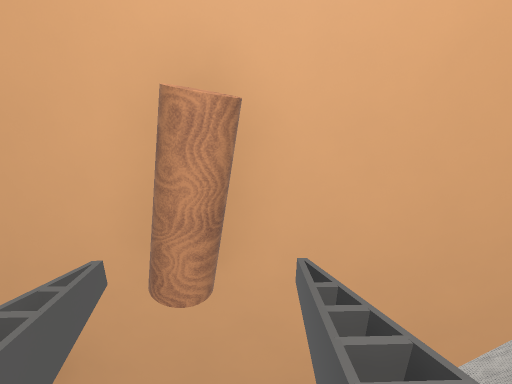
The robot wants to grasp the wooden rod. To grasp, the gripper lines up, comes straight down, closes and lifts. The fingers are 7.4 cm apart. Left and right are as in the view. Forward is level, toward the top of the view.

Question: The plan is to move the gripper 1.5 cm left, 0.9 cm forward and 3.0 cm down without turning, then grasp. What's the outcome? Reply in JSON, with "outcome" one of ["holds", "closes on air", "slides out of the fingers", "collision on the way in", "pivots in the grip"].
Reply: {"outcome": "closes on air"}

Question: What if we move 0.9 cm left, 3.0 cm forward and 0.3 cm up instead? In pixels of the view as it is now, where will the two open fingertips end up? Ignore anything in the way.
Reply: (57, 204) and (275, 203)

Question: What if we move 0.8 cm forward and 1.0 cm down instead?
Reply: (113, 240) and (293, 239)

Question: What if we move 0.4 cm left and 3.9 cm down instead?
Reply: (132, 226) and (275, 225)

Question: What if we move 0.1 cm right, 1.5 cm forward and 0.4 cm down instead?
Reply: (103, 232) and (298, 231)

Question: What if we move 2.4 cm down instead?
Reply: (129, 240) and (287, 239)

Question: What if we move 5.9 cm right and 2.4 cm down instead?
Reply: (255, 239) and (409, 237)

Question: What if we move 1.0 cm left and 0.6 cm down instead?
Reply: (86, 264) and (269, 261)
